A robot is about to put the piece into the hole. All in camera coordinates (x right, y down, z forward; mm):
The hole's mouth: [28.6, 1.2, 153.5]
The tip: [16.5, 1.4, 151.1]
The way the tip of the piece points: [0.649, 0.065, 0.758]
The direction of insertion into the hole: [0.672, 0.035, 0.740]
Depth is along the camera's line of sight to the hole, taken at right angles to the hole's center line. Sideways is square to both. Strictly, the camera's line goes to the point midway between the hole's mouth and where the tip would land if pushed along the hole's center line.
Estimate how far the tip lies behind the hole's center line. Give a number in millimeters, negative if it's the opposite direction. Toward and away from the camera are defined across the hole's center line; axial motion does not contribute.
7.3
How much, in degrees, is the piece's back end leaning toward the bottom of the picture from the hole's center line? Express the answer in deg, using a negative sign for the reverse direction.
-2
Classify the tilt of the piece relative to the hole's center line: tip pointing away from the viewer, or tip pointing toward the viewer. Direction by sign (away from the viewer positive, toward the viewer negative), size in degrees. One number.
2
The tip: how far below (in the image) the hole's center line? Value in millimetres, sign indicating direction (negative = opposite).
0.8
